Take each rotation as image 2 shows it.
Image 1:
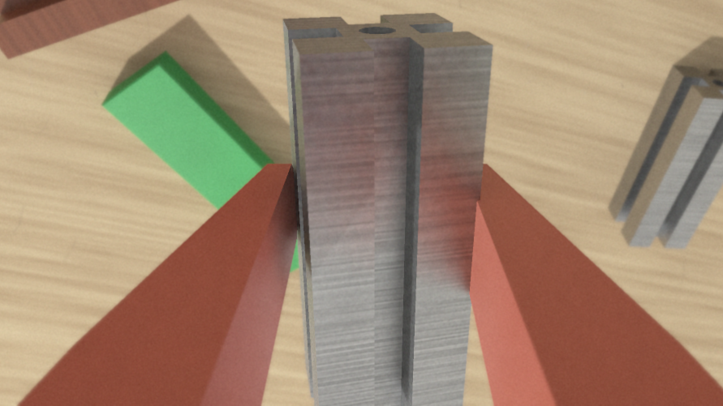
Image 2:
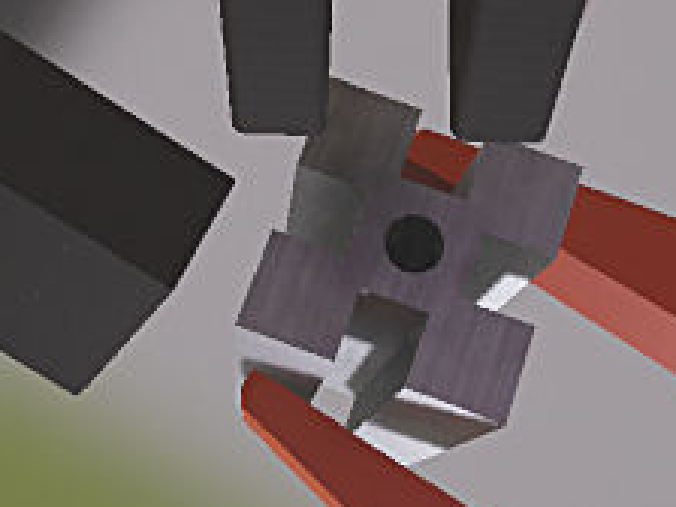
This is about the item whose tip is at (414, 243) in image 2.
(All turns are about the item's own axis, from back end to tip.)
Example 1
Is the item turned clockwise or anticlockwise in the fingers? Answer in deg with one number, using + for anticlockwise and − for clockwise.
13
